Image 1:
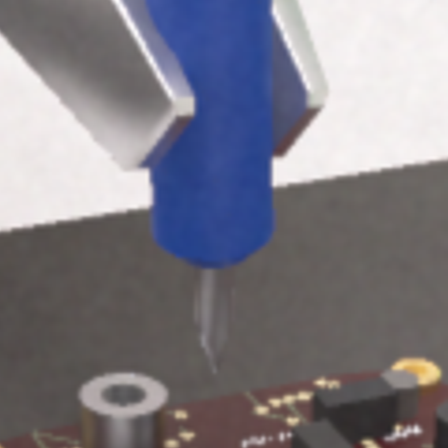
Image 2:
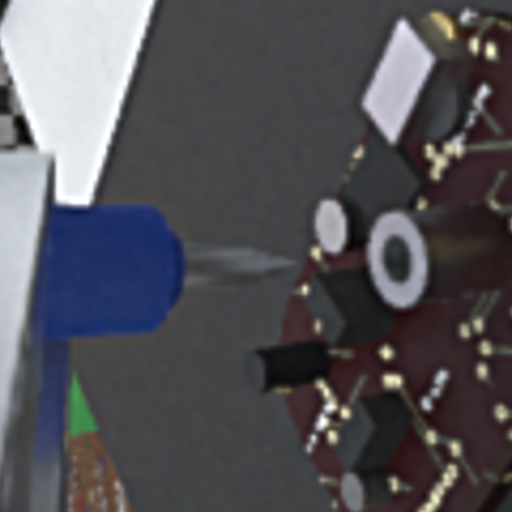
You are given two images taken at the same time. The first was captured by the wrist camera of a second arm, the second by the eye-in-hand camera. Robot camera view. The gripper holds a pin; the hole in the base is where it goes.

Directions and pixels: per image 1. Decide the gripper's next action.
Swing the pin's back end 2 degrees to the right and 5 degrees away from the viewer, pivoting on its tip. Move the pin 8.4 mm to the left and 3.4 mm away from the viewer. Then slide it straight in.
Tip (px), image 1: (215, 369)
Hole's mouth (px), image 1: (123, 394)
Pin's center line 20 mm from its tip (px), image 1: (211, 175)
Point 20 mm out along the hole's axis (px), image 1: (124, 198)
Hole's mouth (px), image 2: (396, 259)
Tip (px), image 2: (294, 264)
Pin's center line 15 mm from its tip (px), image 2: (141, 268)
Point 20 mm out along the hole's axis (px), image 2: (188, 288)
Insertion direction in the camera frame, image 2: [0.82, -0.05, 0.57]
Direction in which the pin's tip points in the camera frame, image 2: [0.82, 0.04, 0.57]
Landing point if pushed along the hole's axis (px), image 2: (337, 258)
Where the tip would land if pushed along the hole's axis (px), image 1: (214, 414)
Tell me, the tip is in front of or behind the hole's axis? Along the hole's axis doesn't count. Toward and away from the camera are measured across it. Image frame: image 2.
Behind
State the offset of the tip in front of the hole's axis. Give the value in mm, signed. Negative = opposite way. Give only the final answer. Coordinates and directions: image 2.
-9.0
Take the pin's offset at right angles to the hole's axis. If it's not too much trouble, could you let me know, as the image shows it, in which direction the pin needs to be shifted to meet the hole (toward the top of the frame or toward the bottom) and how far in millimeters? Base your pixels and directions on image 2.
Toward the bottom of the frame, 0.8 mm
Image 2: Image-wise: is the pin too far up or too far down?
Too far up
